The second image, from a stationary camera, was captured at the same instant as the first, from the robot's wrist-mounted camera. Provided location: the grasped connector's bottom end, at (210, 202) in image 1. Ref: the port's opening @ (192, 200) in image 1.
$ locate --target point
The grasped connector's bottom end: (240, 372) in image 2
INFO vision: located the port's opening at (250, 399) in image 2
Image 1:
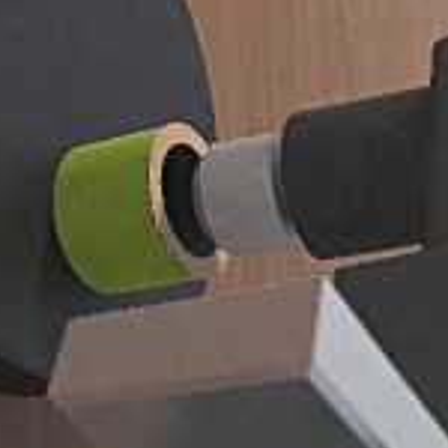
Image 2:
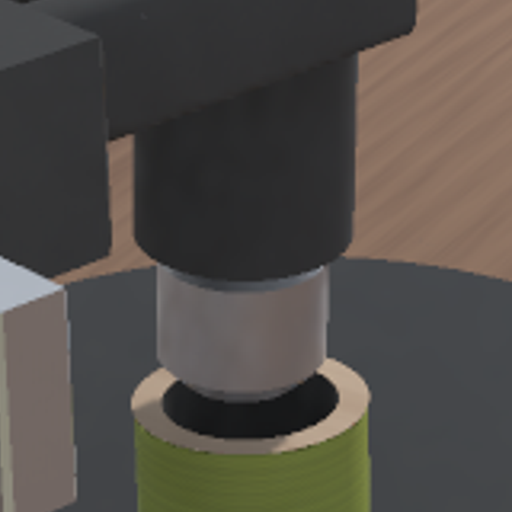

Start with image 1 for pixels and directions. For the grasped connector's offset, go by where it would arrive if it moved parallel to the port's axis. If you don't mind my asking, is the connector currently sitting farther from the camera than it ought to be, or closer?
closer
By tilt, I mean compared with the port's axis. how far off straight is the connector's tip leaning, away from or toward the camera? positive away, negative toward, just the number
-2.8°
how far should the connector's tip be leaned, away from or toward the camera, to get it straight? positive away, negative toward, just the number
+2.8°
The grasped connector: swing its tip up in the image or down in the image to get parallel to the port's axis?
down
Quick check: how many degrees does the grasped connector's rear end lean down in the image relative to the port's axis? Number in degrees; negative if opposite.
3.0
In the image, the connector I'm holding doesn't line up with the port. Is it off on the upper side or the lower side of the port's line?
lower
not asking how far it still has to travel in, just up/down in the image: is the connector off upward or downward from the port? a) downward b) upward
a
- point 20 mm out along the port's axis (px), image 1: (330, 169)
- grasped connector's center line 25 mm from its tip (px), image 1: (394, 171)
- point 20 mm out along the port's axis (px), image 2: (242, 190)
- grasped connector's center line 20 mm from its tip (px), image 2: (243, 166)
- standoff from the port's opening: 3 mm
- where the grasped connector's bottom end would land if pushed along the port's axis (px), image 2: (242, 403)
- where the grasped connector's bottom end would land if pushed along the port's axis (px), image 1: (191, 206)
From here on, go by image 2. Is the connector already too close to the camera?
Yes
